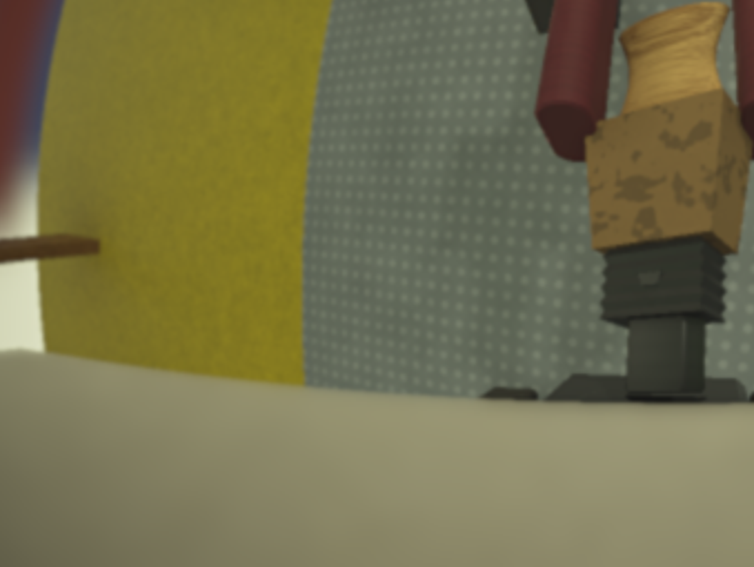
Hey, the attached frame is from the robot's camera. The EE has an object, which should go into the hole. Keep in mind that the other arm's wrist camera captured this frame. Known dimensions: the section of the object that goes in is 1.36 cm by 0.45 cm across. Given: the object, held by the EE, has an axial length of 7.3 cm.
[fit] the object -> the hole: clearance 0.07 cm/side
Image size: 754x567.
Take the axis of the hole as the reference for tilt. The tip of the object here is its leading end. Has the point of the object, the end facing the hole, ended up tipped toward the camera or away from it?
Toward the camera

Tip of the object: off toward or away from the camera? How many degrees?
Toward, 19°

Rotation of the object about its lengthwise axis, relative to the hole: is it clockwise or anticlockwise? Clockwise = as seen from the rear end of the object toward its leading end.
clockwise

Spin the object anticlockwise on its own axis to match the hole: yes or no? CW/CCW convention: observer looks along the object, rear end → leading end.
yes

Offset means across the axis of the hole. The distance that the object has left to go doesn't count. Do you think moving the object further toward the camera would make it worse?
Yes

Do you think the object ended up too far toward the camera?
Yes

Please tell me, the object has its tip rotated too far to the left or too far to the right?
Too far to the left.
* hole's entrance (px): (664, 399)
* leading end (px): (659, 392)
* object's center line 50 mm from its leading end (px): (669, 114)
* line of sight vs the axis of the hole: 75°
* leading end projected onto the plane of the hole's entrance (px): (659, 419)
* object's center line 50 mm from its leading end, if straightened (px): (660, 71)
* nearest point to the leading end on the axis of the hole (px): (665, 376)
